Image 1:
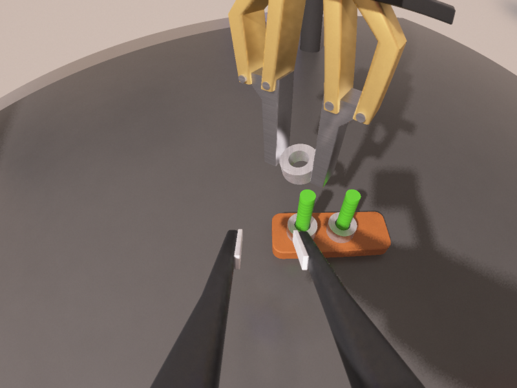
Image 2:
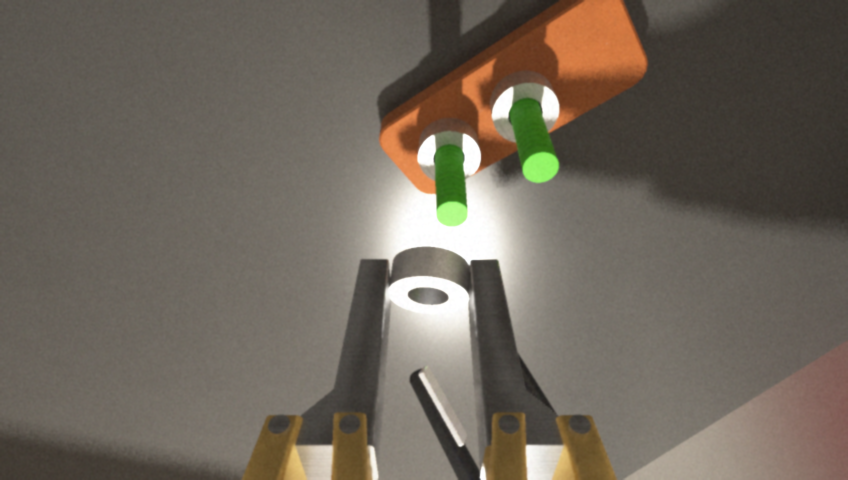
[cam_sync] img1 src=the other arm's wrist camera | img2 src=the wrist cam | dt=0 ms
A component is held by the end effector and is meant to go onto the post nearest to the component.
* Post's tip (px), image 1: [308, 195]

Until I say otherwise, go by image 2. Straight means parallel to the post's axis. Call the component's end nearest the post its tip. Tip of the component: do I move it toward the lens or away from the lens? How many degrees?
Away from the lens, 16°

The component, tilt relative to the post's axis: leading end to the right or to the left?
Right

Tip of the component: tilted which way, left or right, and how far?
5° to the right
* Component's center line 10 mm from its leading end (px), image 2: [428, 294]
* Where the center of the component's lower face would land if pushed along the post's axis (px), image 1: [297, 192]
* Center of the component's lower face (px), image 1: [300, 168]
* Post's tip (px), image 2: [452, 214]
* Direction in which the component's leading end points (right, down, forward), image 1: [0.24, 0.50, 0.83]
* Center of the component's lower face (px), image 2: [431, 265]
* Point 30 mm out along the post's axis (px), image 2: [455, 278]
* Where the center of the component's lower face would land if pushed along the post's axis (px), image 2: [430, 219]
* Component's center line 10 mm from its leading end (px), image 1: [298, 159]

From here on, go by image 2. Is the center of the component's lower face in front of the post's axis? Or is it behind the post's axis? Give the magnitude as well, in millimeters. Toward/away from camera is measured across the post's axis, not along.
1.7 mm behind

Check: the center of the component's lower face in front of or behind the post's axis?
Behind
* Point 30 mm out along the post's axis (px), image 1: [313, 162]

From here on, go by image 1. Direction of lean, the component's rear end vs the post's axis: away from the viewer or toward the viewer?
Toward

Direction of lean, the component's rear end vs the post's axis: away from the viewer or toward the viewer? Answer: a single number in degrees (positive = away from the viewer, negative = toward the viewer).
-13
